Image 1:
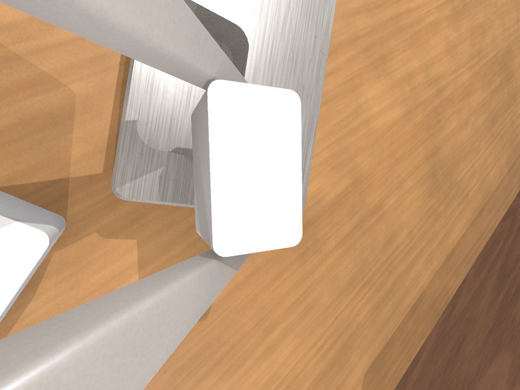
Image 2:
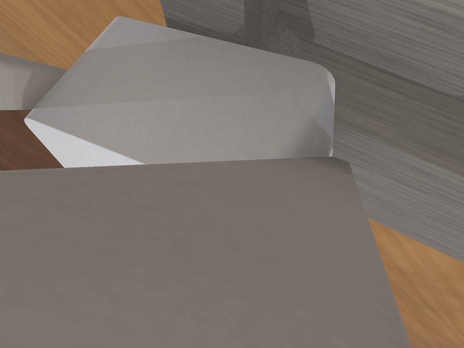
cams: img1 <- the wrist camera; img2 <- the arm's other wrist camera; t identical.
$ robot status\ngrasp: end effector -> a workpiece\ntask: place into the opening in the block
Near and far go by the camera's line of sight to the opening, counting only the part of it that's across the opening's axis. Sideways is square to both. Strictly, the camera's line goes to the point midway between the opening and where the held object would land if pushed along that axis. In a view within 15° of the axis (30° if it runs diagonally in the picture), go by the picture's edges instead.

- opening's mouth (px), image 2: (396,88)
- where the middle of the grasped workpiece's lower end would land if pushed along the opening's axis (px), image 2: (233,76)
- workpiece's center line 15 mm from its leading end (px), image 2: (191,139)
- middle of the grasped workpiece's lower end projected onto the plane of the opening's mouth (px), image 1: (226,172)
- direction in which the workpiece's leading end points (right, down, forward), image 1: [-0.40, -0.05, 0.91]
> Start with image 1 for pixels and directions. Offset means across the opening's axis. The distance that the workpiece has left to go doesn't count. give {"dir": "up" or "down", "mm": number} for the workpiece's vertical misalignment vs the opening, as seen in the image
{"dir": "down", "mm": 39.0}
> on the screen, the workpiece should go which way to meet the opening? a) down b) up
b
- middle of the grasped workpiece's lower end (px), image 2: (223,91)
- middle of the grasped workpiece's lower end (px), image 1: (230,172)
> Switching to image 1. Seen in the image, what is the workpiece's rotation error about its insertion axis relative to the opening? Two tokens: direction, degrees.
anticlockwise 11
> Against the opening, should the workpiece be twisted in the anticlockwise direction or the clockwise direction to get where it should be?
clockwise
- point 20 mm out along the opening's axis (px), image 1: (214,64)
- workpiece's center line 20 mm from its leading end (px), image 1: (247,171)
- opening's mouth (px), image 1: (198,82)
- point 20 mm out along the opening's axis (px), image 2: (354,180)
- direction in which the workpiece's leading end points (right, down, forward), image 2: [0.47, -0.78, 0.41]
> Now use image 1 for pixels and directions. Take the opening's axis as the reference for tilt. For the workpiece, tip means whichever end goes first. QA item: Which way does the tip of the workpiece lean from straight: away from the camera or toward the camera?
The tip leans 5° away from the camera.
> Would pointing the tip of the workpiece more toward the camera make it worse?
No
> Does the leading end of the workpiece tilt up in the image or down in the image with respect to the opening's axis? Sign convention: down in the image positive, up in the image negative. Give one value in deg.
4
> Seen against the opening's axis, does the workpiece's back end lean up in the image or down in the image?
up
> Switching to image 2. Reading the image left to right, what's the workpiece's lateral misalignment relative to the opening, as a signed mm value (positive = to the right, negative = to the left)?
-30.6 mm
